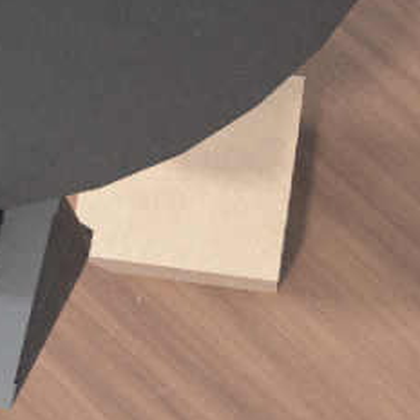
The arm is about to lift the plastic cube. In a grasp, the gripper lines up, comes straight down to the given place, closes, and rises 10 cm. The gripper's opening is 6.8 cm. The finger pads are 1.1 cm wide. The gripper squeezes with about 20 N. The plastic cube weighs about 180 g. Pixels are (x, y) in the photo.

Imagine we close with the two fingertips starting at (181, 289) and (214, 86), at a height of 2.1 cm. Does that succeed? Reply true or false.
true
